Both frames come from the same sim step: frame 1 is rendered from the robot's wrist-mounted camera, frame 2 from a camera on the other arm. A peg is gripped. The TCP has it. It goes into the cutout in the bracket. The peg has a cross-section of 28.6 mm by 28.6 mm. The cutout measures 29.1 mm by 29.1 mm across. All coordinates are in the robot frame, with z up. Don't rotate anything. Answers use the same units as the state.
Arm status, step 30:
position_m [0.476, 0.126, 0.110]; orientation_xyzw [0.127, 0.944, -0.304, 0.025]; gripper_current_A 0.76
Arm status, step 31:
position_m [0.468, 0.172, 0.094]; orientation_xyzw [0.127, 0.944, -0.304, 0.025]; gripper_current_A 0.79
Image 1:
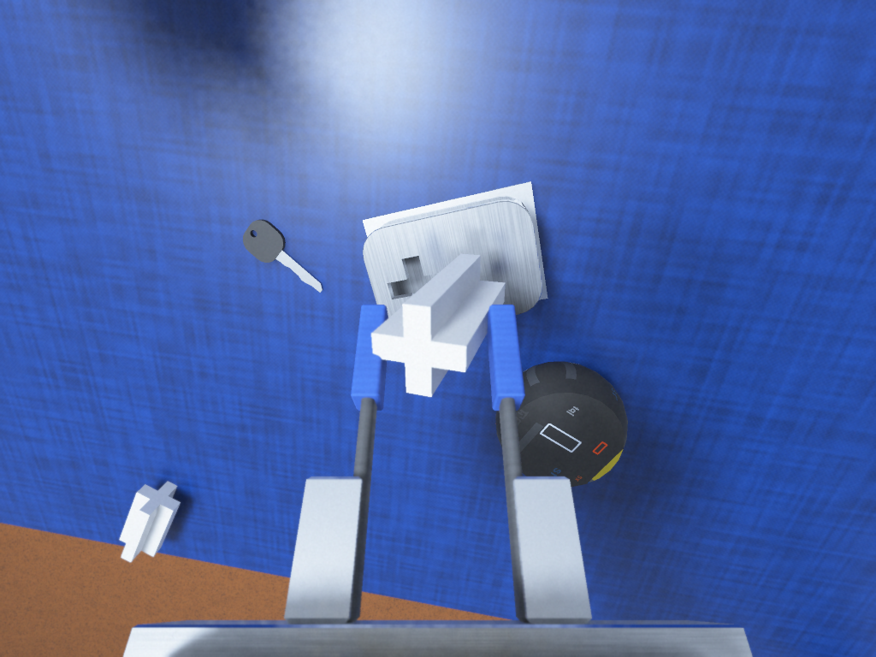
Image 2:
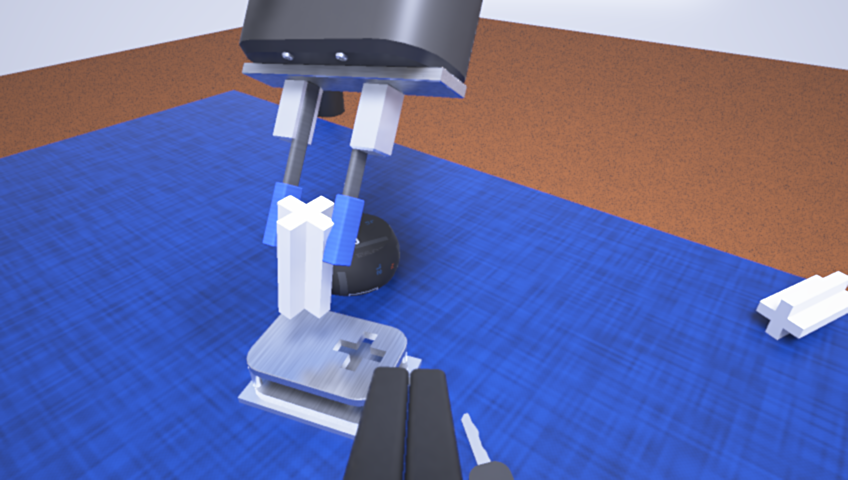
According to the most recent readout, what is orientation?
[0.127, 0.944, -0.304, 0.025]

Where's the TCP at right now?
[0.468, 0.172, 0.094]
